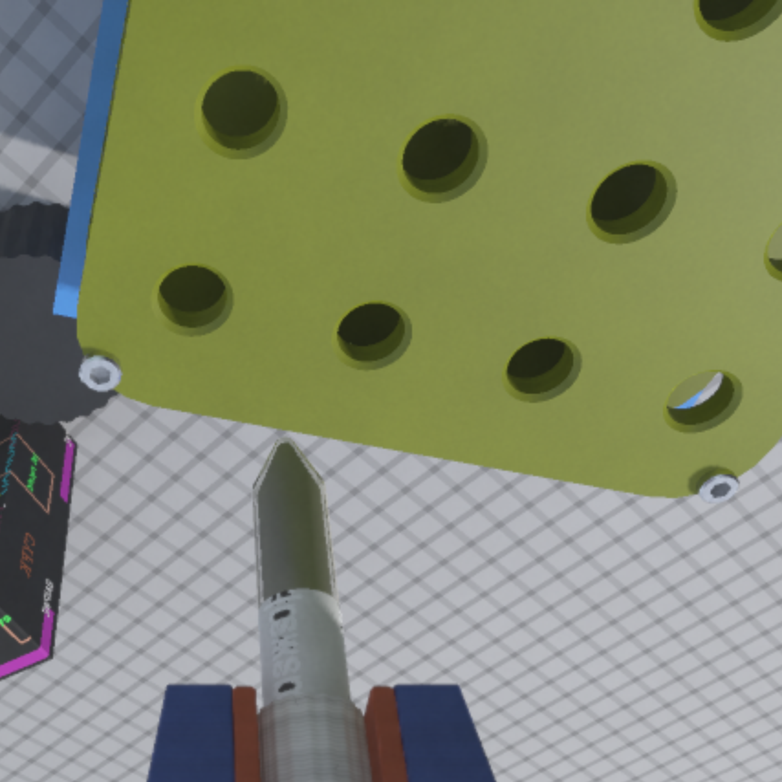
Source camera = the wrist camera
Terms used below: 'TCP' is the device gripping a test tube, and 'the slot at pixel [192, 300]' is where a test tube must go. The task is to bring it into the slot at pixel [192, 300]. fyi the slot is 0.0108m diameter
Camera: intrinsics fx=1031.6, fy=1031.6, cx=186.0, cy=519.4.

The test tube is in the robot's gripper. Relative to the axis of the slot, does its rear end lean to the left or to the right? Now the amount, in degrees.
Left, 1°
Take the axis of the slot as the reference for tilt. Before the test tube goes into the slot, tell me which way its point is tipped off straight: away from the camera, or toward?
Toward
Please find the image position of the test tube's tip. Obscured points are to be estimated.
(284, 443)
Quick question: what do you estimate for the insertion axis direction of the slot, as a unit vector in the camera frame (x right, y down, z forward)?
[-0.01, -0.66, 0.75]
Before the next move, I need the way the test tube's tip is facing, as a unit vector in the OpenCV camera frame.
[0.00, -0.76, 0.65]
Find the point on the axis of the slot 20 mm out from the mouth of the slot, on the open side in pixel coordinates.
(194, 371)
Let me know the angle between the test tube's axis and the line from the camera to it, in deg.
46°
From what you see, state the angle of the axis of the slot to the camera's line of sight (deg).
29°
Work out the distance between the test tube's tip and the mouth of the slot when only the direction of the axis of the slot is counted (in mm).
36.8 mm
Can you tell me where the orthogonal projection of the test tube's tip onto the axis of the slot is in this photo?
(196, 444)
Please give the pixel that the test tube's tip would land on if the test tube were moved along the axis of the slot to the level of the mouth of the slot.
(265, 299)
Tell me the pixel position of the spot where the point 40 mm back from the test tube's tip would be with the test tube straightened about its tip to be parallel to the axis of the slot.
(317, 688)
